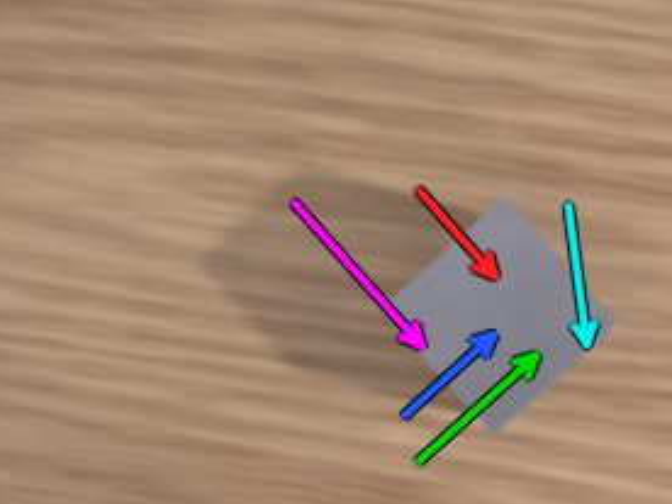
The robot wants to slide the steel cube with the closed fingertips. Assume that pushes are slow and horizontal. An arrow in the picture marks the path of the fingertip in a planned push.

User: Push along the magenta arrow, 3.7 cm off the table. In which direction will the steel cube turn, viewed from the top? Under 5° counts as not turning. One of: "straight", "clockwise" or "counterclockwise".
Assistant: counterclockwise
